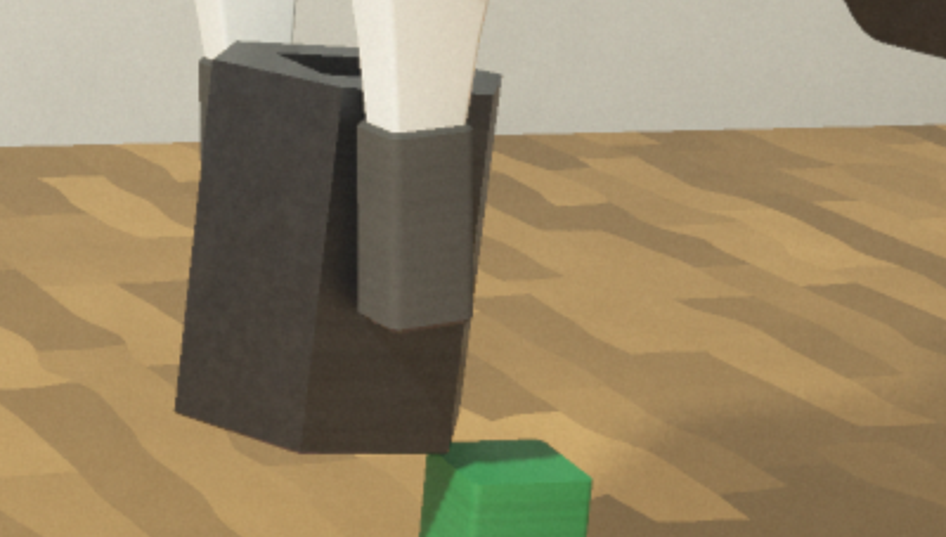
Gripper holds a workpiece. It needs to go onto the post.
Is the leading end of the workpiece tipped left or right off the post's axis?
Left

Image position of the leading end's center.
(319, 415)

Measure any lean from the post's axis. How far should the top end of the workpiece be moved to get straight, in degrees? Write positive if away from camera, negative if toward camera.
-3°

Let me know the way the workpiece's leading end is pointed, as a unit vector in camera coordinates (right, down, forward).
[-0.10, 0.98, 0.16]

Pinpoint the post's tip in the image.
(508, 461)

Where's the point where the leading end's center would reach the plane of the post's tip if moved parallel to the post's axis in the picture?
(317, 434)

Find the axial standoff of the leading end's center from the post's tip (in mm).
2.0 mm

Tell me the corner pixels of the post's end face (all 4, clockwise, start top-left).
(424, 442), (541, 438), (596, 481), (474, 485)

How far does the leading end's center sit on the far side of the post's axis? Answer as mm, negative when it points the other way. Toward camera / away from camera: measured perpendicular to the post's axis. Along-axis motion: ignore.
2.3

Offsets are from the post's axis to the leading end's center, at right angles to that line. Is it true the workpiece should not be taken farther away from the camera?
Yes
